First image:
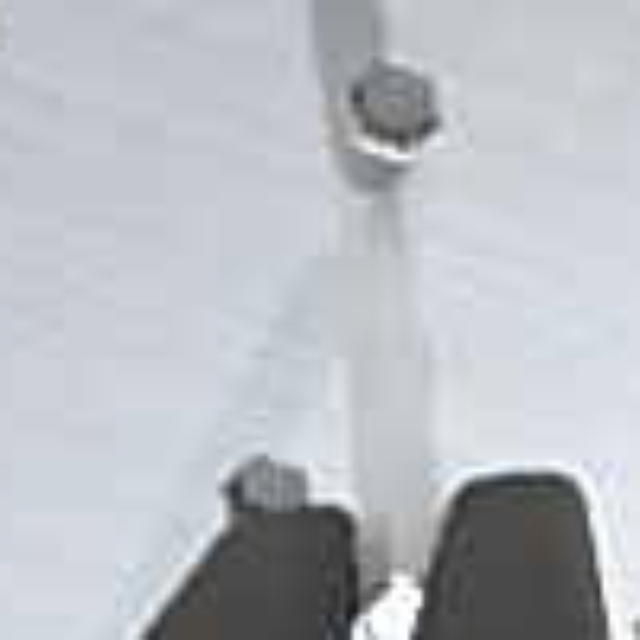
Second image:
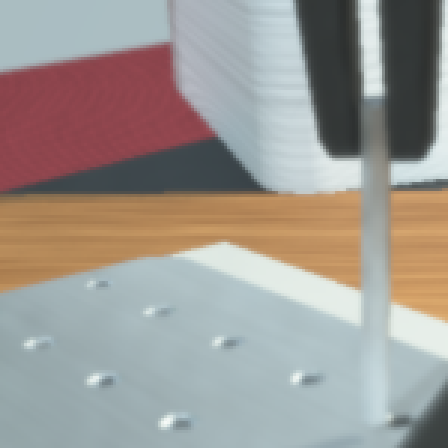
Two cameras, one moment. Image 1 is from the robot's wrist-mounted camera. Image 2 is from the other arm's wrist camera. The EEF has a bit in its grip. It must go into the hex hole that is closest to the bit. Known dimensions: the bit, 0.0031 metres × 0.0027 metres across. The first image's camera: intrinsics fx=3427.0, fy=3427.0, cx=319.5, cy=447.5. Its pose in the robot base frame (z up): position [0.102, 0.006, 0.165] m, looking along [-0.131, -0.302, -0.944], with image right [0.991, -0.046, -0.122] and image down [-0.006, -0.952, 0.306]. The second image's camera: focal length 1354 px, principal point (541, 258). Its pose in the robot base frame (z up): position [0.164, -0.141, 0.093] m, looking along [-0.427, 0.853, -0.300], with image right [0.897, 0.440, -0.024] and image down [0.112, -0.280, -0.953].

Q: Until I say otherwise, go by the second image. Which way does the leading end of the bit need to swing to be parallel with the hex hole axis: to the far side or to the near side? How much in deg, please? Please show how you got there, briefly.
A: If it were straight, the bit would be seen about 66° from end-on
It's seen about 58° from end-on
Its back end leans 66 - 58 = 8° to the near side, so its leading end points to the far side
So: near side, 8°
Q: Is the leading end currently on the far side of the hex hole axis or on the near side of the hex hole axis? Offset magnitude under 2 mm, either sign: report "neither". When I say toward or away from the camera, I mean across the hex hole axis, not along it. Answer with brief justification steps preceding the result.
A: The second image: leading end at (376, 419), hex hole at (402, 420)
The first image: leading end at (379, 224), hex hole at (394, 109)
Let g be the gap along the axis, d the offset away from the second image's camera, and s the offset to the right in the second image
s ≈ -2.9 mm
In the second image it looks 0.3 mm out along the axis: 0.91 g + 0.41 d = 0.3
In the first image it looks 1.5 mm across the axis (right is positive): -0.88 d + 0.48 s = 1.5
Solving: g = 1.8 mm, d = -3.3 mm
So: near side
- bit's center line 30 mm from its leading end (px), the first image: (402, 527)
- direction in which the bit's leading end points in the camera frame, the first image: [-0.01, -0.38, 0.92]
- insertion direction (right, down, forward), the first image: [0.12, -0.31, 0.94]
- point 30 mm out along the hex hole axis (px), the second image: (386, 162)
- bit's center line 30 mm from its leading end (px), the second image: (376, 165)
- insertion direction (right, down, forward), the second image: [0.02, 0.95, 0.30]
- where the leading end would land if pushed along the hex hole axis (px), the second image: (377, 434)
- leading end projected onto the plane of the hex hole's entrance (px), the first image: (383, 213)
